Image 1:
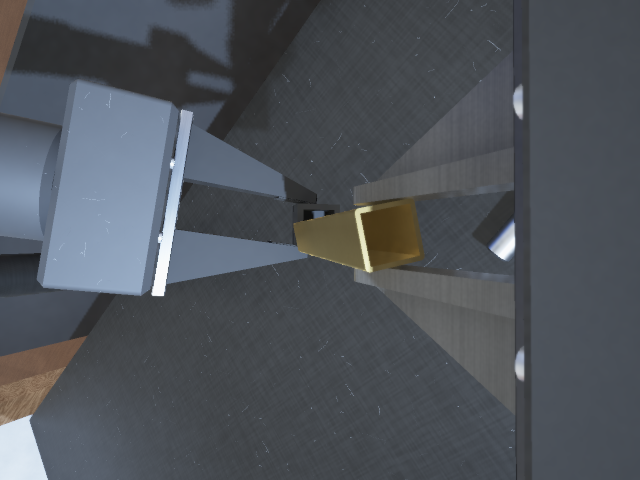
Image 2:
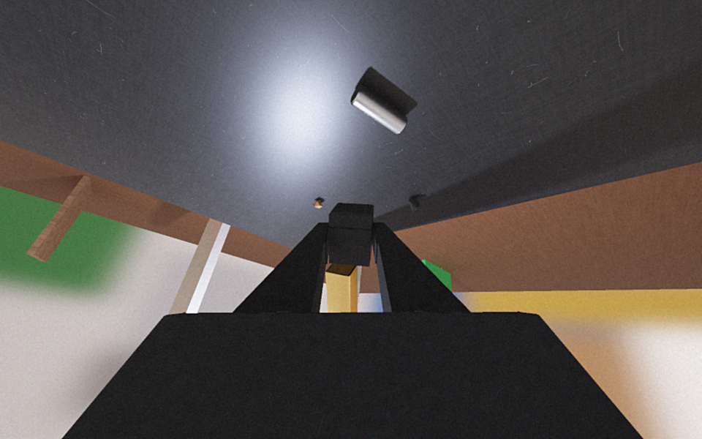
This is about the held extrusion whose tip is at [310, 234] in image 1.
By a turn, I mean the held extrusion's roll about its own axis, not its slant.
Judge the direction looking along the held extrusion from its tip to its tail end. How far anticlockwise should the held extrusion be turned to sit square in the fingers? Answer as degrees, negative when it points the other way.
11
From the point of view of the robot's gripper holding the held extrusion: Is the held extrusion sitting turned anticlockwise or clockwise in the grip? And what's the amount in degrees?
Anticlockwise, 11°
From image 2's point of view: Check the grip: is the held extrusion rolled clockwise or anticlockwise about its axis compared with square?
Clockwise
